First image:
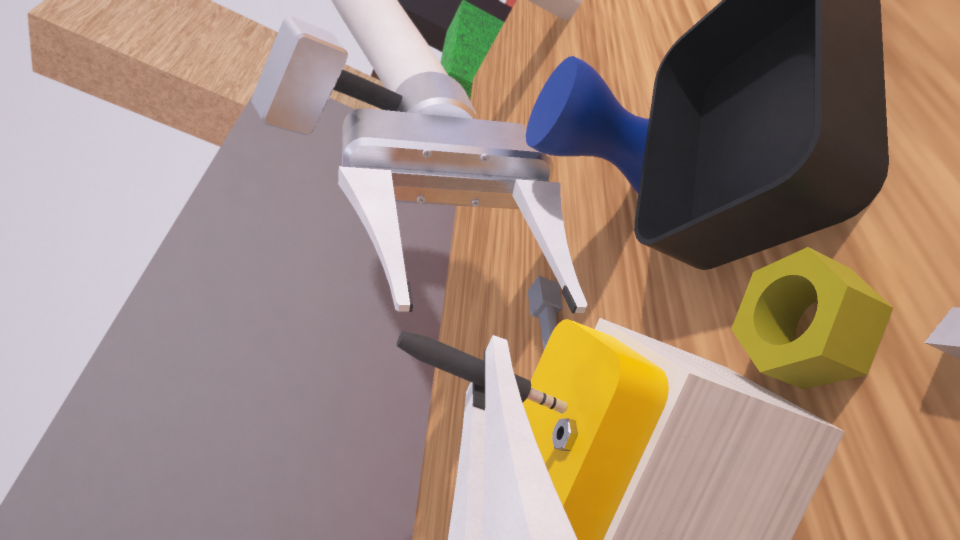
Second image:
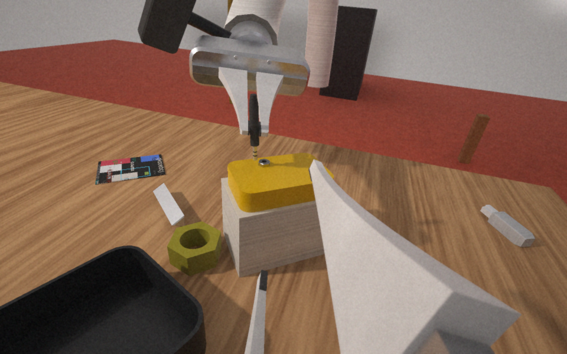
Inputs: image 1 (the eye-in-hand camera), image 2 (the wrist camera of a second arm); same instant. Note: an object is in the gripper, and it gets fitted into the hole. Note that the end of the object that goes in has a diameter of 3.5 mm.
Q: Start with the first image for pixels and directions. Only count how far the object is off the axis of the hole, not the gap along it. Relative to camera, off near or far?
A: Near

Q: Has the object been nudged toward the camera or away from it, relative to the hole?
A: Toward it

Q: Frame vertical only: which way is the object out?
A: Toward the top

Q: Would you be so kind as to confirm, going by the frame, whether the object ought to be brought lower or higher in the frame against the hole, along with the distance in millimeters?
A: Lower, 7 mm

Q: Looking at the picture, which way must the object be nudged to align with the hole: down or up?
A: Down

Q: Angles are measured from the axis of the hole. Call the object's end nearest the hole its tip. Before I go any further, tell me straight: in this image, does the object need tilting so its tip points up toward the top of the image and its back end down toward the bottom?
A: Yes

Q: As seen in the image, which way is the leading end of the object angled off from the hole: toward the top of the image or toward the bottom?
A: bottom

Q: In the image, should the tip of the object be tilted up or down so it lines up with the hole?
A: up
